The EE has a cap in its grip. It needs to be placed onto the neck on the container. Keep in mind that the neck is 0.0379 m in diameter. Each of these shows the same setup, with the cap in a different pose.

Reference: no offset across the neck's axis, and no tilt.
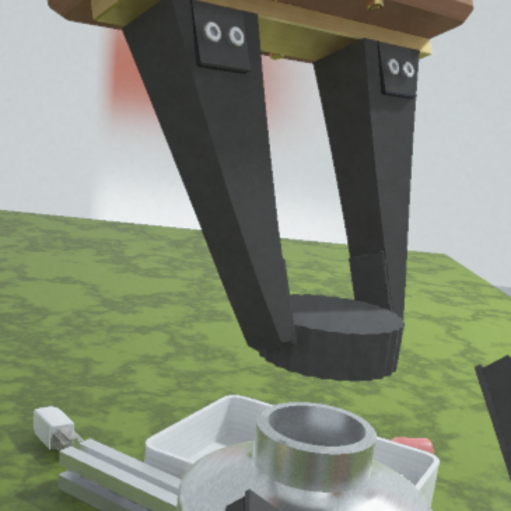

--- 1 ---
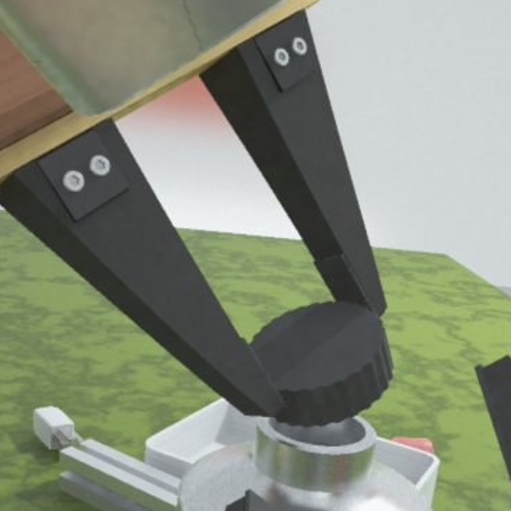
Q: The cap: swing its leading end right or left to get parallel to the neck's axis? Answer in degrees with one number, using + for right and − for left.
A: -19

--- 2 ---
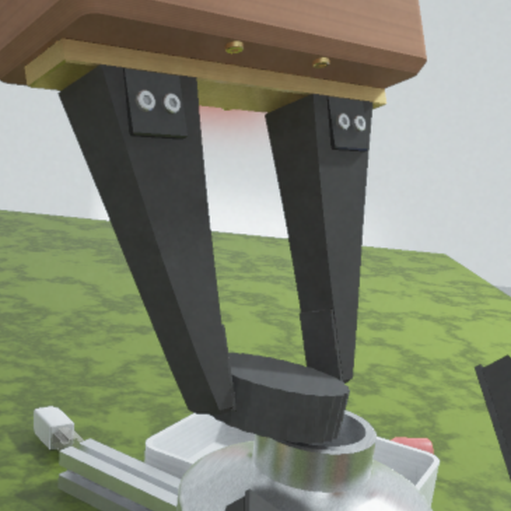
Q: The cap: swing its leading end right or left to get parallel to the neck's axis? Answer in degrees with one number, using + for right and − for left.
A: 6

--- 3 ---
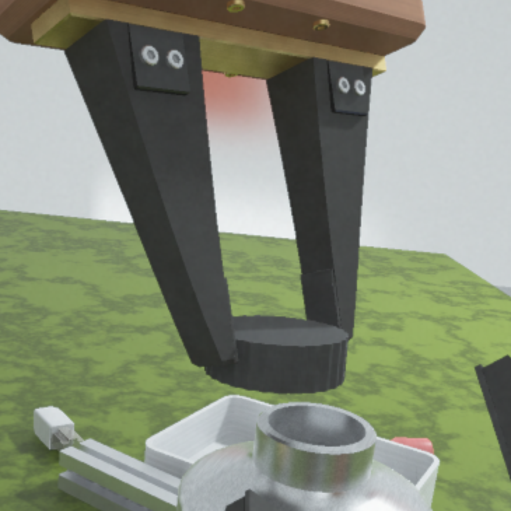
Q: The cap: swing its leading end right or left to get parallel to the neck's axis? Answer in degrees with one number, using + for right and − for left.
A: -3

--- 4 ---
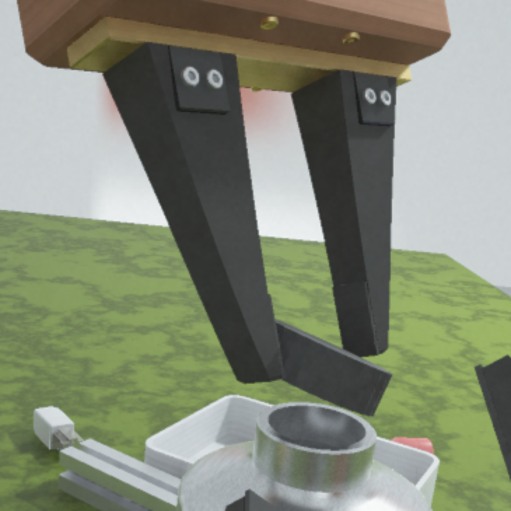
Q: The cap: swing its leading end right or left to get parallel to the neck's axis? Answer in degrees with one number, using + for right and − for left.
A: 17

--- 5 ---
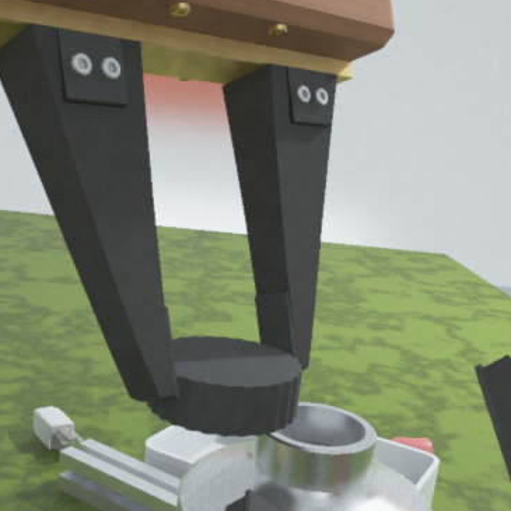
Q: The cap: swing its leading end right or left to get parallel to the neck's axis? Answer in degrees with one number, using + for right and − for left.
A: 0

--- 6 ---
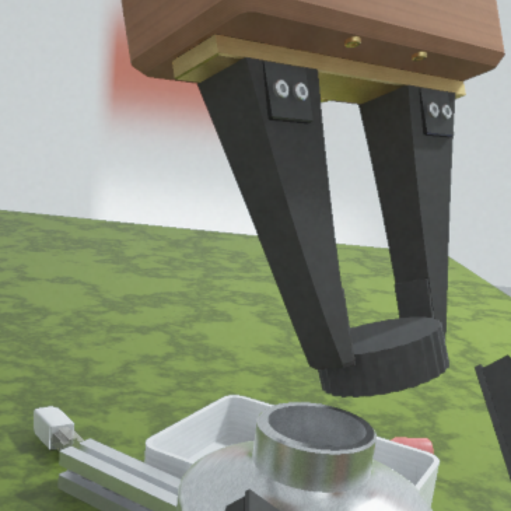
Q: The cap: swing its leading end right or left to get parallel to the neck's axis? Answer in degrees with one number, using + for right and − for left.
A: -20
